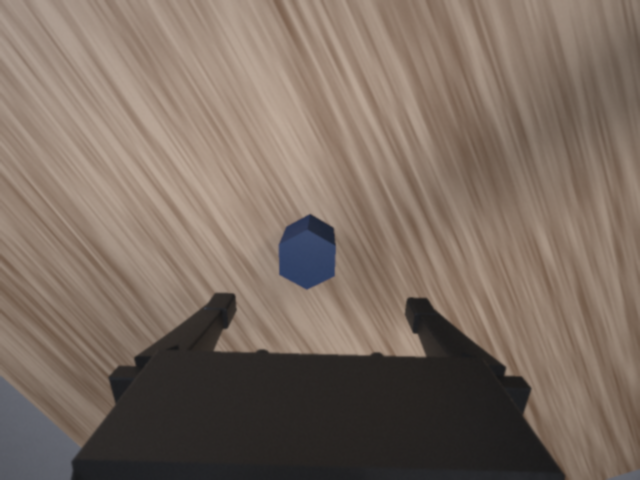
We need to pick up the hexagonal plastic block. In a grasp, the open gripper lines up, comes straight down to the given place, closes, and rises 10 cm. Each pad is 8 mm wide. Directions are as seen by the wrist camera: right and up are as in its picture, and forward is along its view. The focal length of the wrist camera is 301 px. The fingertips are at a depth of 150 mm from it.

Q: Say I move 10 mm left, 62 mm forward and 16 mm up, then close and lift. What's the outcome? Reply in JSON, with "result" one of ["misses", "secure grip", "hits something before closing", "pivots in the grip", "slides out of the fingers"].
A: {"result": "secure grip"}

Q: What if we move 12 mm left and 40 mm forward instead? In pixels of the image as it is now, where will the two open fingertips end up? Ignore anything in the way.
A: (235, 289) and (368, 292)

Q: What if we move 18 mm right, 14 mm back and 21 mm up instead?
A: (268, 261) and (454, 266)

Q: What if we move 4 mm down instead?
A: (236, 311) and (405, 315)

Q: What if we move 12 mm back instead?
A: (229, 308) and (412, 312)
